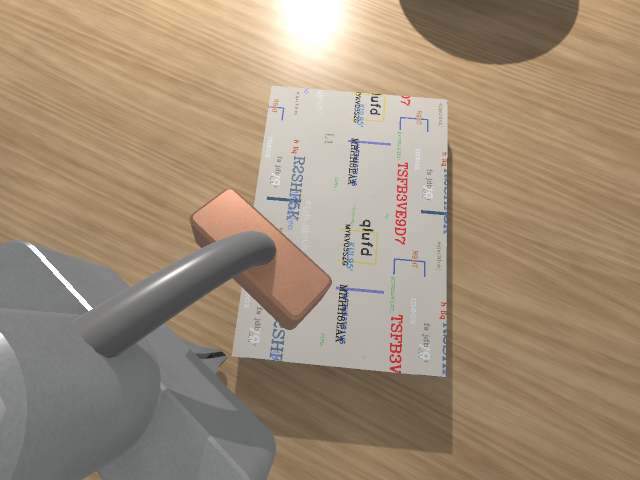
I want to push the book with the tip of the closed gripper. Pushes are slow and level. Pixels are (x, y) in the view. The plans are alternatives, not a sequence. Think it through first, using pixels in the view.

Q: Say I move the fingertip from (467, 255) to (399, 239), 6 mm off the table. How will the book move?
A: Center of mass: (348, 220)
Looking along the push, its line passes 3 mm left of the center of mass.
That leaves almost no lever to turn it.
Answer: It slides along with almost no turn.

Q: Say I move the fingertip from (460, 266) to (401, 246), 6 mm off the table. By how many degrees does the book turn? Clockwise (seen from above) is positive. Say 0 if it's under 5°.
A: Center of mass: (348, 220)
Looking along the push, its line passes 4 mm left of the center of mass.
That leaves almost no lever to turn it.
Answer: 0

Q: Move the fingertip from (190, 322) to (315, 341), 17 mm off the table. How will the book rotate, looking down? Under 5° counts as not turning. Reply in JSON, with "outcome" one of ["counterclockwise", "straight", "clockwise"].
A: Center of mass: (348, 220)
Looking along the push, its line passes 91 mm right of the center of mass.
Pushing on the right turns it counterclockwise.
Answer: {"outcome": "counterclockwise"}
